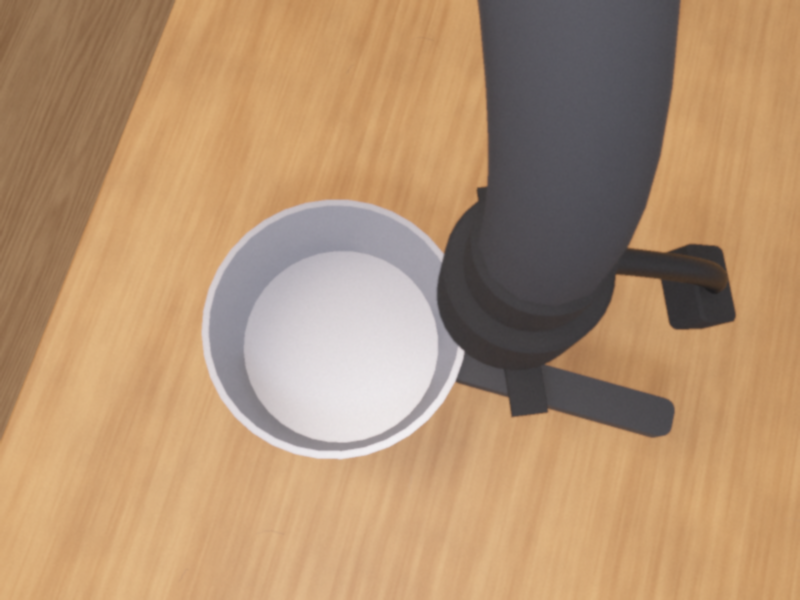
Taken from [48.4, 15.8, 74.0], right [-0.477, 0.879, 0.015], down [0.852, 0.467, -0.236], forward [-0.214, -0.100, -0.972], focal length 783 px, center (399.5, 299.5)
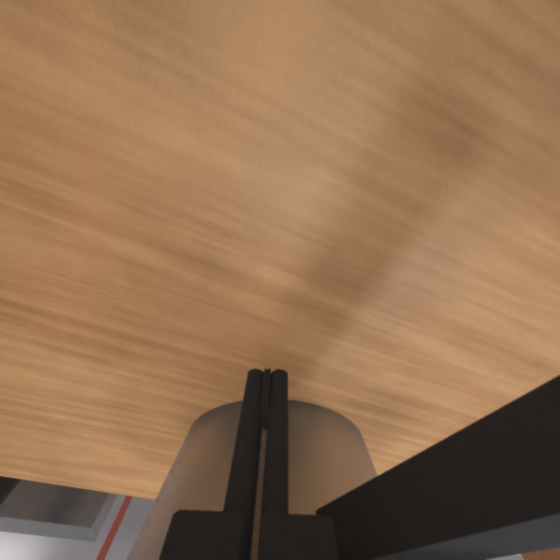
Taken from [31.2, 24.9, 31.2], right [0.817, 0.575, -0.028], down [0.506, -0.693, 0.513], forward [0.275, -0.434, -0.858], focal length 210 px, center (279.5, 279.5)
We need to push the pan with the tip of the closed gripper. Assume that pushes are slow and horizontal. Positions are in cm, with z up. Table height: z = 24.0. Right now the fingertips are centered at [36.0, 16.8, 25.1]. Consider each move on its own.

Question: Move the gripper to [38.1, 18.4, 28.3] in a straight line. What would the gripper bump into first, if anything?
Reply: The pan

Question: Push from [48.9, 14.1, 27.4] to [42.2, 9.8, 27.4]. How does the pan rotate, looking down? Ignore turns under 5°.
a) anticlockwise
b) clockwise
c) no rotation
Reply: c

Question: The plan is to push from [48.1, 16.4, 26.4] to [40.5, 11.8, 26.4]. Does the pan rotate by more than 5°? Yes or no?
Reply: Yes

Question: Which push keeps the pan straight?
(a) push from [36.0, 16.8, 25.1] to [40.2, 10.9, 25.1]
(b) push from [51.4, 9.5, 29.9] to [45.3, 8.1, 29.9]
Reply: (a)
